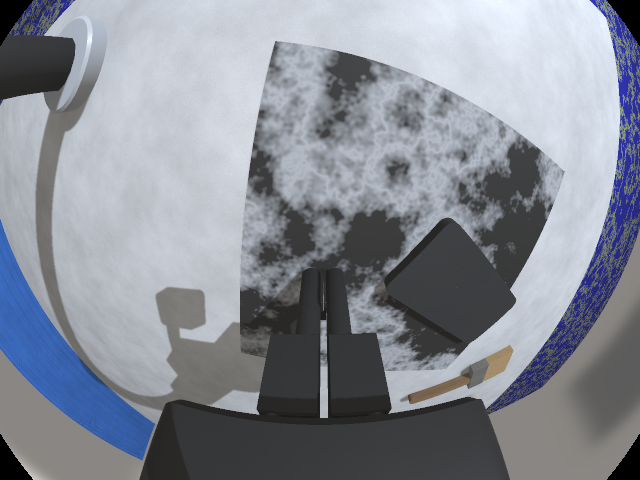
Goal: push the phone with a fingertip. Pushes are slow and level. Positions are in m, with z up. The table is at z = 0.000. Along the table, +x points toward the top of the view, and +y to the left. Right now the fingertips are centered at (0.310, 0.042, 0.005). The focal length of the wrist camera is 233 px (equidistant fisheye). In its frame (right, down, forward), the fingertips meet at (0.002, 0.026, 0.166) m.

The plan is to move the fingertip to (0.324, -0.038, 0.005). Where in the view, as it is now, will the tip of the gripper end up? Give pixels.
(430, 258)

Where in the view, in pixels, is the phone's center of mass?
(464, 295)

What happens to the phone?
It slides, and turns clockwise by about 15° (seen from above).
